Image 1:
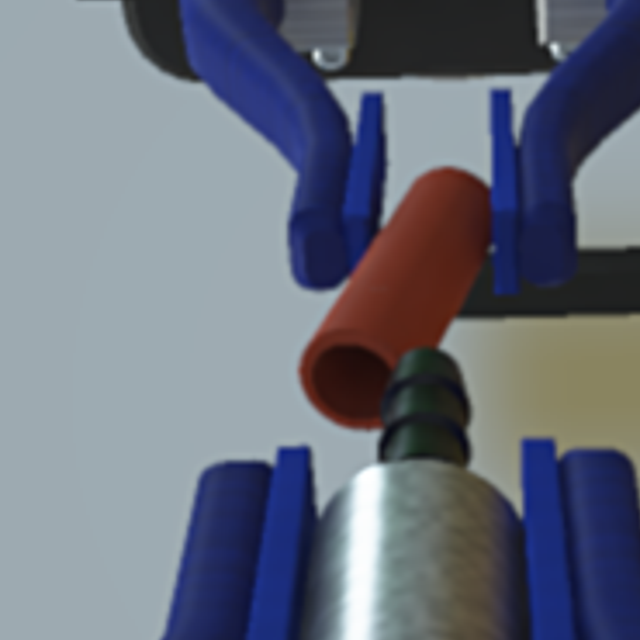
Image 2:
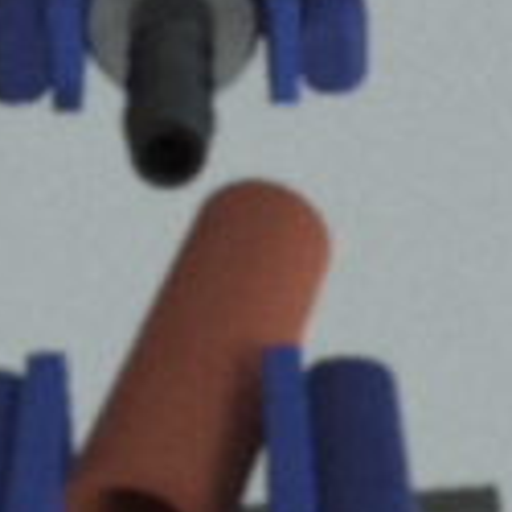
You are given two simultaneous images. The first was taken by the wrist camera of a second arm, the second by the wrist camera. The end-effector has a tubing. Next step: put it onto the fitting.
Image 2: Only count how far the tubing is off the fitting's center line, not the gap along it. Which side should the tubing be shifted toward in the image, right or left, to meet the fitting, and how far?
Left, 6.2 mm
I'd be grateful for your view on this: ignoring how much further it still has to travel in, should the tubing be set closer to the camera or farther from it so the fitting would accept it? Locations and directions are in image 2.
closer
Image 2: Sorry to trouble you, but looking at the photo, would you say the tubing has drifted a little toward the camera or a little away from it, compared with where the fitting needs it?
away
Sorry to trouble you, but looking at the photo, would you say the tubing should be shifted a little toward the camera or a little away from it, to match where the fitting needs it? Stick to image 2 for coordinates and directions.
toward
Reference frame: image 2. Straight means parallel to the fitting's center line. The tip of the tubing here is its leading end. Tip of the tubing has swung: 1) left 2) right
2
